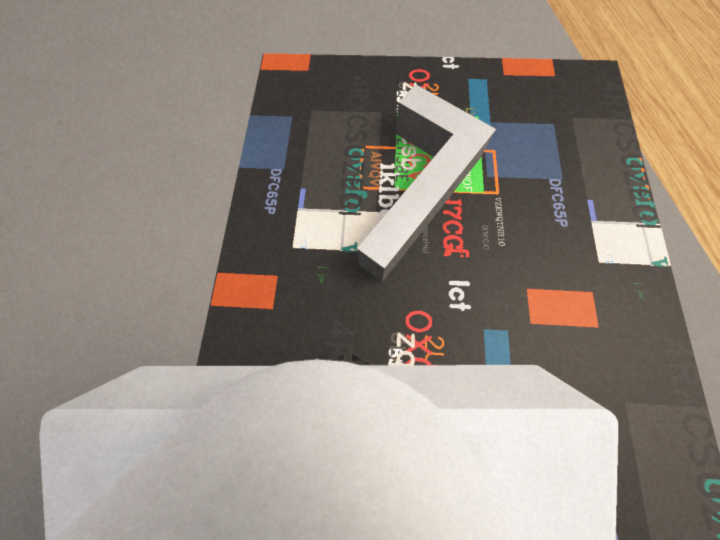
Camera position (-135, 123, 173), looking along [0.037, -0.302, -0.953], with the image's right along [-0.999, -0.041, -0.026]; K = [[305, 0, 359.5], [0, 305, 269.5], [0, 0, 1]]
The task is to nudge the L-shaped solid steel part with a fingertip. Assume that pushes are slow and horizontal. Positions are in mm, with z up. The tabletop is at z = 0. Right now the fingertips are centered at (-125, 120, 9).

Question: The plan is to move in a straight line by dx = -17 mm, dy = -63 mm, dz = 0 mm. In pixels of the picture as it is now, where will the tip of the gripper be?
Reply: (384, 248)

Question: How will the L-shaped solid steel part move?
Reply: It slides along with almost no turn.
